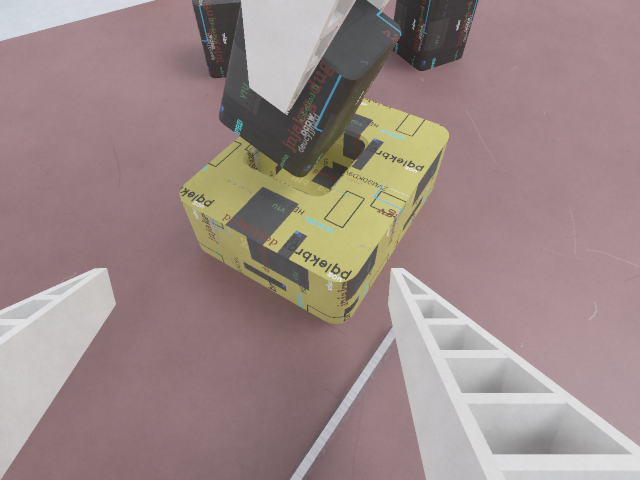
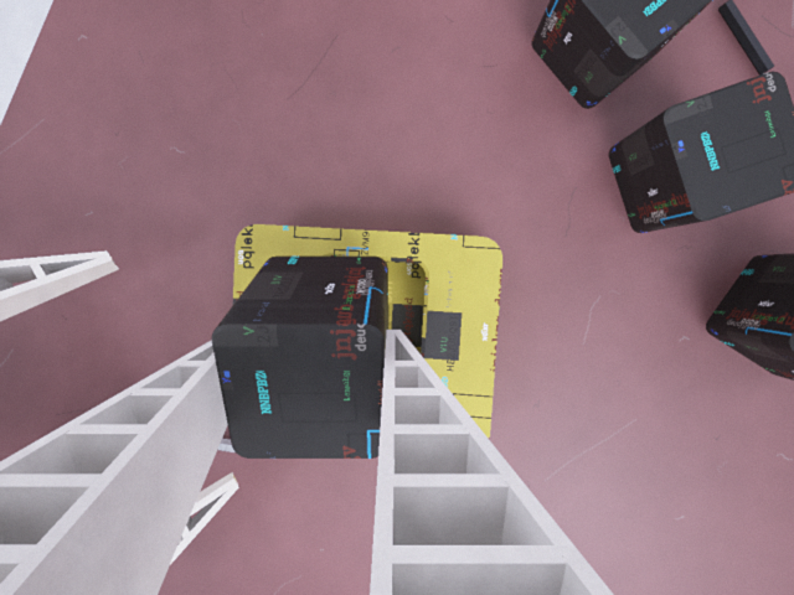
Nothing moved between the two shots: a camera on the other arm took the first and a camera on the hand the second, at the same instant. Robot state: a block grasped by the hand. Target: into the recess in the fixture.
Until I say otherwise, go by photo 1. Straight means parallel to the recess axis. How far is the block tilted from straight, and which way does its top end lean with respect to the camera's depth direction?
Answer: 10 degrees, top end toward the camera

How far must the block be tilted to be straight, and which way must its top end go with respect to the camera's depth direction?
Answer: 10 degrees, top end away from the camera

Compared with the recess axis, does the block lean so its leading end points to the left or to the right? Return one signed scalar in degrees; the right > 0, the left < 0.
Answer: -20

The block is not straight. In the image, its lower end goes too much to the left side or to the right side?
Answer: left

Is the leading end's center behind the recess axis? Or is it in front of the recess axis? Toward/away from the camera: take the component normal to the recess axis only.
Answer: in front

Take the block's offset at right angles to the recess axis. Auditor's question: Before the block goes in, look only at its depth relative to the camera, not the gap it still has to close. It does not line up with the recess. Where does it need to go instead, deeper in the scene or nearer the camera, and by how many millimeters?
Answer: Deeper in the scene, 7.1 mm

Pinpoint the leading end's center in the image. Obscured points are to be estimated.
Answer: (285, 123)

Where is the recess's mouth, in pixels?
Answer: (306, 150)

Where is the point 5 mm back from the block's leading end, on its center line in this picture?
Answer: (289, 114)

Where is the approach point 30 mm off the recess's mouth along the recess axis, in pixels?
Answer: (304, 90)

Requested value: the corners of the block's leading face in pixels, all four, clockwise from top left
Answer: (216, 118), (273, 74), (345, 127), (299, 180)

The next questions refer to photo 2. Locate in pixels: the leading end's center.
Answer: (329, 311)

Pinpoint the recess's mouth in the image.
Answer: (368, 314)

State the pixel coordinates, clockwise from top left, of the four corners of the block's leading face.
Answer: (266, 257), (385, 257), (386, 359), (279, 359)

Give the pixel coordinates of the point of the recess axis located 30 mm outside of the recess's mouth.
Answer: (356, 323)

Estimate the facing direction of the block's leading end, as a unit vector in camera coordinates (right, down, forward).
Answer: [0.00, -0.42, 0.91]

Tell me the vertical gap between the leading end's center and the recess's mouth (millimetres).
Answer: 20.2

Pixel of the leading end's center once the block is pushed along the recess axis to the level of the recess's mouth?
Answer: (340, 306)

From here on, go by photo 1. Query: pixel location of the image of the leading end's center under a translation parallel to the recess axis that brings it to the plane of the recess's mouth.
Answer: (288, 162)
